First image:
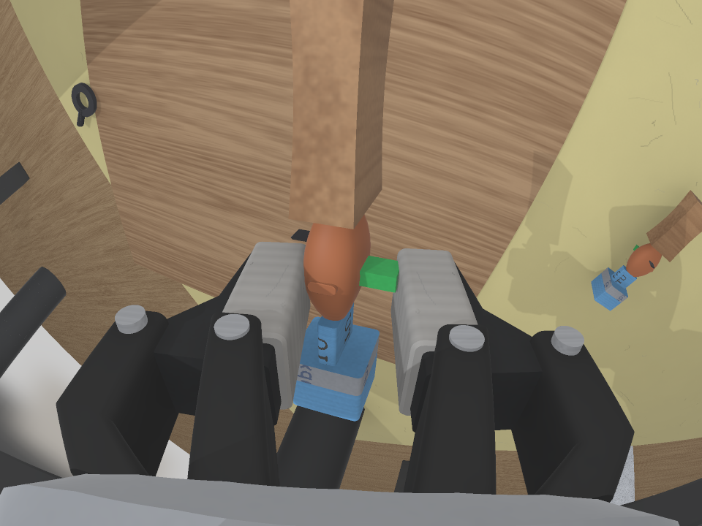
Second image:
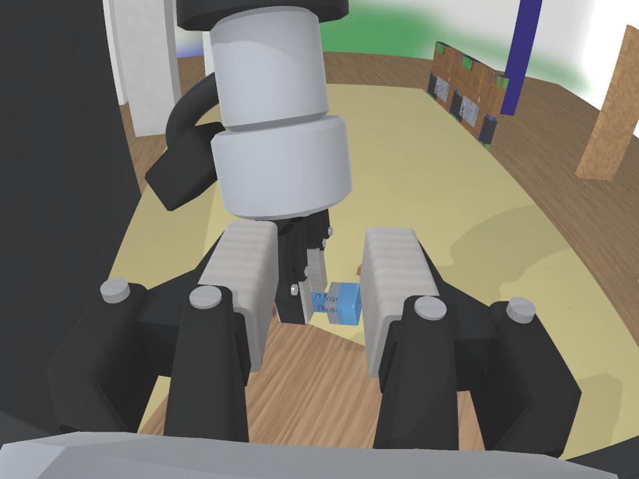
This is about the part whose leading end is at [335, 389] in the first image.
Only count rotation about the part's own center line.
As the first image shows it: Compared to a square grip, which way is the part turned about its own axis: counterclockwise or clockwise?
clockwise
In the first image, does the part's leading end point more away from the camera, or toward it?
away
